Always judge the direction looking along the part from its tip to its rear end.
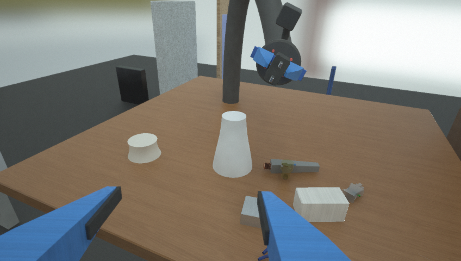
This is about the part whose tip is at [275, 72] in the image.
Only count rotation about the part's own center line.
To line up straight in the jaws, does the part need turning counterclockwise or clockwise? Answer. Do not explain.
Counterclockwise
